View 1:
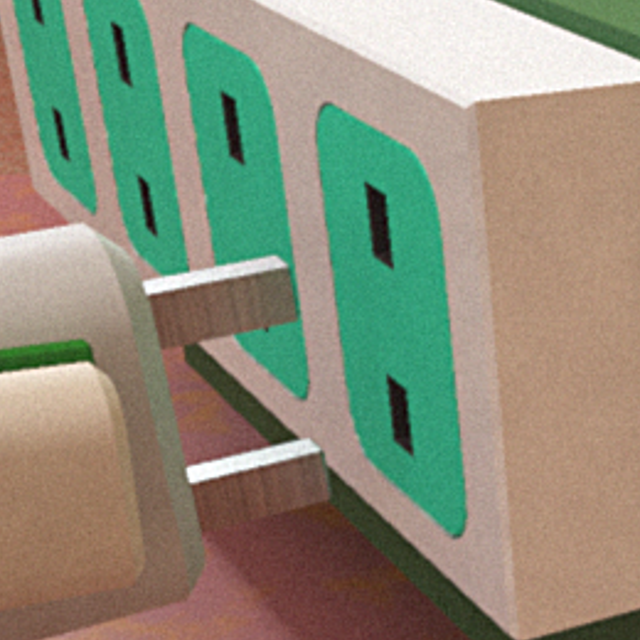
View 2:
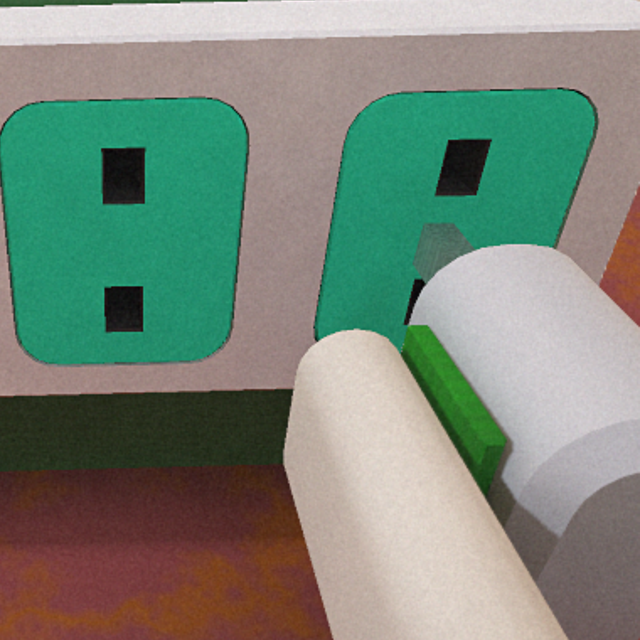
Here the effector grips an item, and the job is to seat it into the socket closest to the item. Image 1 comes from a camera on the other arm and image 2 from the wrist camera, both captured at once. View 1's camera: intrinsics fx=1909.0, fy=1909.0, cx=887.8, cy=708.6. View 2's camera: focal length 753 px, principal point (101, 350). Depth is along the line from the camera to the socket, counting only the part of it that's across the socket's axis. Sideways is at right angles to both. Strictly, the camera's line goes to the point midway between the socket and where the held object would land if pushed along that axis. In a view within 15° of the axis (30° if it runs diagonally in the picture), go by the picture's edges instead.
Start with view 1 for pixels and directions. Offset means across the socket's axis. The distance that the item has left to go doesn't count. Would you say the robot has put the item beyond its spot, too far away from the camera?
Yes
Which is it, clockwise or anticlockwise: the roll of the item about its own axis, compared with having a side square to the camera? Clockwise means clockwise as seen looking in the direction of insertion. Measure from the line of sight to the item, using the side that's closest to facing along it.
Clockwise
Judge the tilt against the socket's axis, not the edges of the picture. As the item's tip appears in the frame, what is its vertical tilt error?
Tip tilted up
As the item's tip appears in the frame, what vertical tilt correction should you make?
Tip tilted down
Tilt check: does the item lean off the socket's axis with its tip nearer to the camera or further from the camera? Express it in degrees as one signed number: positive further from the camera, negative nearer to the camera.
-2
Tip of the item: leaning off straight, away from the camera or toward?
Toward
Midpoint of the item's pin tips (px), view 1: (307, 380)
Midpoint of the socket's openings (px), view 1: (389, 323)
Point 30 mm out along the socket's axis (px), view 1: (114, 372)
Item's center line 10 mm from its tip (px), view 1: (220, 400)
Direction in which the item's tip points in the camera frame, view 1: [0.83, -0.30, 0.47]
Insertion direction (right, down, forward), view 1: [0.82, -0.27, 0.50]
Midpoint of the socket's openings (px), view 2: (444, 238)
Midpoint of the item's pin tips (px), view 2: (412, 308)
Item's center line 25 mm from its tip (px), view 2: (481, 423)
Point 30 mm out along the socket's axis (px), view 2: (544, 350)
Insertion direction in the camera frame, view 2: [-0.02, -0.56, 0.83]
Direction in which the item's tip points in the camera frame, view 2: [0.00, -0.60, 0.80]
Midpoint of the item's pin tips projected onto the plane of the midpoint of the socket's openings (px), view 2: (393, 281)
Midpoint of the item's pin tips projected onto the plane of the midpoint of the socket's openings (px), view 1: (375, 367)
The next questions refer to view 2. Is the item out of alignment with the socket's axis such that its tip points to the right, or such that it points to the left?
Right
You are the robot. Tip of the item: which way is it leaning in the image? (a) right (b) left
a
